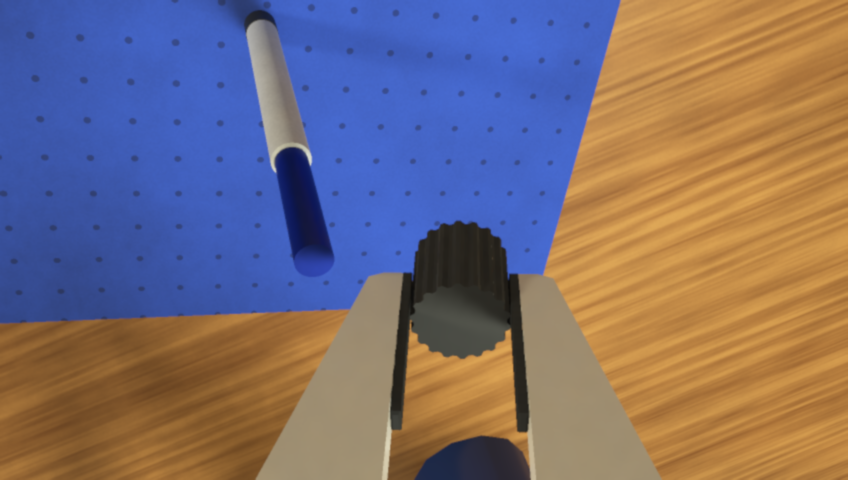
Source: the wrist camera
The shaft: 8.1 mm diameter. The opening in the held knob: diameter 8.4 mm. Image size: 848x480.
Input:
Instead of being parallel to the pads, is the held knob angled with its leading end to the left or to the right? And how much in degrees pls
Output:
0.0°
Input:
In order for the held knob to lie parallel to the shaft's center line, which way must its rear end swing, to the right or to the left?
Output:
Right
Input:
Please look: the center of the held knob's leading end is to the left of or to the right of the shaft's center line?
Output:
Right
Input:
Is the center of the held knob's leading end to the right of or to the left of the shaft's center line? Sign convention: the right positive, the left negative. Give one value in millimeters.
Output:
27.8
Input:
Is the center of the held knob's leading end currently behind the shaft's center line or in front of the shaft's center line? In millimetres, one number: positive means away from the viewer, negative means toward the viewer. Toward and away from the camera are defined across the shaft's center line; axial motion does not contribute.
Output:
8.4
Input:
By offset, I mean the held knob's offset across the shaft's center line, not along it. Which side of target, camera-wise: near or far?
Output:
Far.
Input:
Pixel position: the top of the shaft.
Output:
(314, 260)
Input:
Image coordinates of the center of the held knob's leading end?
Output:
(460, 257)
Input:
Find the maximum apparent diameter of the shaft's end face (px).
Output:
41
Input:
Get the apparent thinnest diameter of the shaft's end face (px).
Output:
32
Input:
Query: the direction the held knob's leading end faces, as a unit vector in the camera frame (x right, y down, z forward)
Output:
[0.04, -0.60, 0.80]
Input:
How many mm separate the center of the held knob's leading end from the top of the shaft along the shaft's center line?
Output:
4.1 mm
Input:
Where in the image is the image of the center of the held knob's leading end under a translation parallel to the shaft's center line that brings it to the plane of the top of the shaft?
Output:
(455, 246)
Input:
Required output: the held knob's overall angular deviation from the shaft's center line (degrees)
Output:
16.3
